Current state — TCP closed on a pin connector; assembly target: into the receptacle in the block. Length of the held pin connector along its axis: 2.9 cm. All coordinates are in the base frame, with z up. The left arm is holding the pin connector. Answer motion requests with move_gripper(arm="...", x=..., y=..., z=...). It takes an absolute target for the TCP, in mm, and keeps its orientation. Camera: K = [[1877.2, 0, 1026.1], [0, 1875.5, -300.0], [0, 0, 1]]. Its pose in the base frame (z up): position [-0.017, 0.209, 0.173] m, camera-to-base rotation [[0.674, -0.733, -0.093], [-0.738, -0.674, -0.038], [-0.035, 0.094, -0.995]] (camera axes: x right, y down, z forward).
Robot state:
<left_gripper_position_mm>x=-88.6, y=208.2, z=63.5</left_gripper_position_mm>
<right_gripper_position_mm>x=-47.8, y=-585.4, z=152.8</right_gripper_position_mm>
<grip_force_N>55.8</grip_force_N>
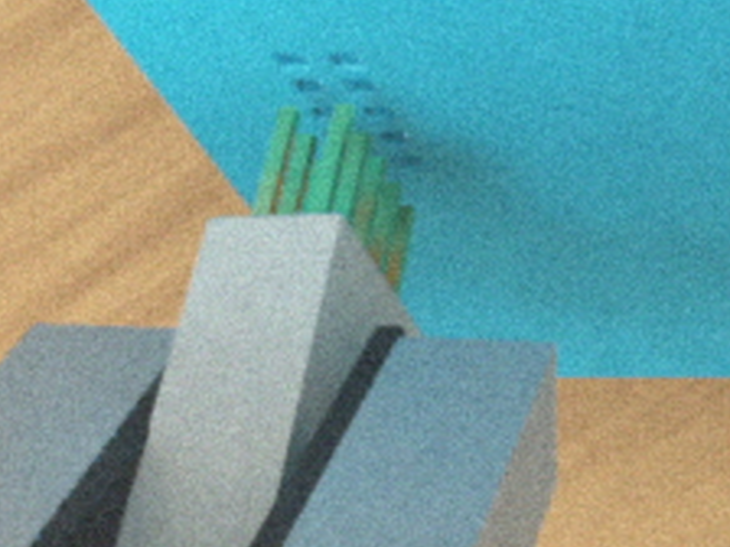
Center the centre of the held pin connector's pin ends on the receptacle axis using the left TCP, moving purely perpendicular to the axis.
move_gripper(arm="left", x=-87.4, y=209.2, z=65.0)

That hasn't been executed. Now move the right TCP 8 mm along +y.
move_gripper(arm="right", x=-47.8, y=-577.4, z=152.8)
